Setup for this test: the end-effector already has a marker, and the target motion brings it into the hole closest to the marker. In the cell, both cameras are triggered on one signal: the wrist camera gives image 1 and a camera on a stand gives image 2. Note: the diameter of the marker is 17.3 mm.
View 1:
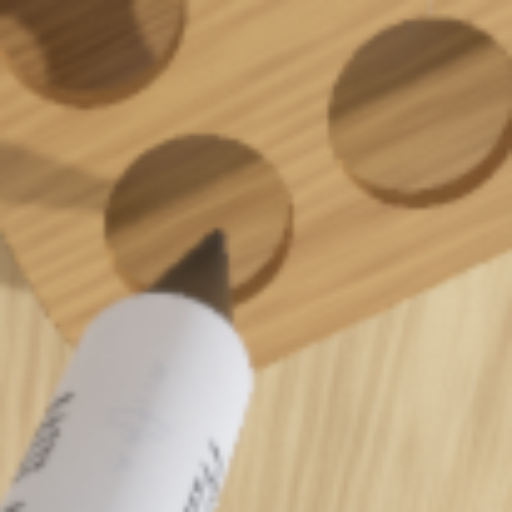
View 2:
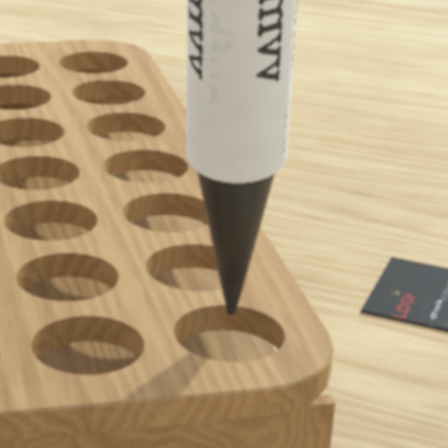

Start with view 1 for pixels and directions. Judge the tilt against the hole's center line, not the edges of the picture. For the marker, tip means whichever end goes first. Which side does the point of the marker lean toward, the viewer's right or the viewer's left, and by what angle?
The viewer's right, 13°

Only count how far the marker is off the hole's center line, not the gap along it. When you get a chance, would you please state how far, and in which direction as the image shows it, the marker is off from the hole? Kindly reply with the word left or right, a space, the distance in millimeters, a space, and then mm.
right 1.8 mm

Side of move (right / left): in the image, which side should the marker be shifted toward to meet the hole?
Left

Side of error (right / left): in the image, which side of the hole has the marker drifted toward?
Right
